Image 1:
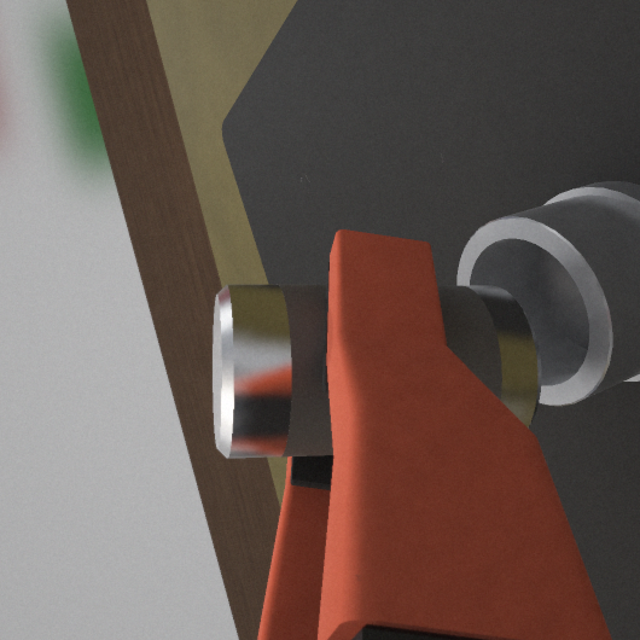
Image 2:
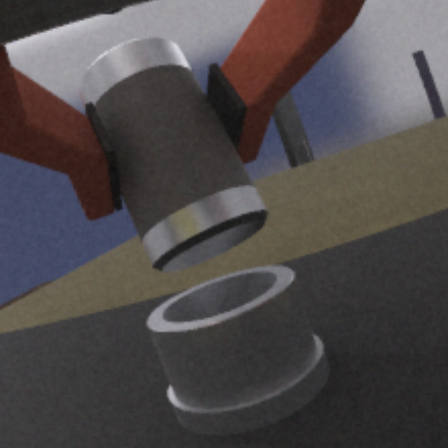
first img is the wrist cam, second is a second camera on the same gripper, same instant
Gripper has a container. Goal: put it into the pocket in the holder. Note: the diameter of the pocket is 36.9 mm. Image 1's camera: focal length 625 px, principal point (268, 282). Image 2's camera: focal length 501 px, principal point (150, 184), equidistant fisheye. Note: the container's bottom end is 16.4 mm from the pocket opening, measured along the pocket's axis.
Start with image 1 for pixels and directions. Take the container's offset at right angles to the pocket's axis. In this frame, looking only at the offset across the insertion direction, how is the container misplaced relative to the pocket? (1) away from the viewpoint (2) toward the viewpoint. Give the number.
2
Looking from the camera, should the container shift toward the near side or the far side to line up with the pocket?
Far side
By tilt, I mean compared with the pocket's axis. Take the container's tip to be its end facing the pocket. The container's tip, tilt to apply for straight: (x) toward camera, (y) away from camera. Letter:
y
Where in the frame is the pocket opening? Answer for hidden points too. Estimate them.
(523, 312)
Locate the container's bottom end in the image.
(500, 366)
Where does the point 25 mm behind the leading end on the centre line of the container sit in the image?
(392, 367)
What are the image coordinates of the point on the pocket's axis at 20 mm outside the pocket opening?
(458, 336)
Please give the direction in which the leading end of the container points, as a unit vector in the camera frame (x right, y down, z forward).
[0.99, 0.01, 0.14]
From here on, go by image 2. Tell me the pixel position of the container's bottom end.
(214, 247)
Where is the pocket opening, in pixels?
(219, 295)
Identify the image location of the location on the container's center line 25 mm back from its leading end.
(177, 171)
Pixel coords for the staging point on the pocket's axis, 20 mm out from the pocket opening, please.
(197, 234)
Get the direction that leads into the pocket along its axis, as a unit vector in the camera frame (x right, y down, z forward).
[0.34, 0.94, 0.01]
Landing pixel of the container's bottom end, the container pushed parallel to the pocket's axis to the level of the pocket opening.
(232, 300)
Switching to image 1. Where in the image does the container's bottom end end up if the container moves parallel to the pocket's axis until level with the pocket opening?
(554, 344)
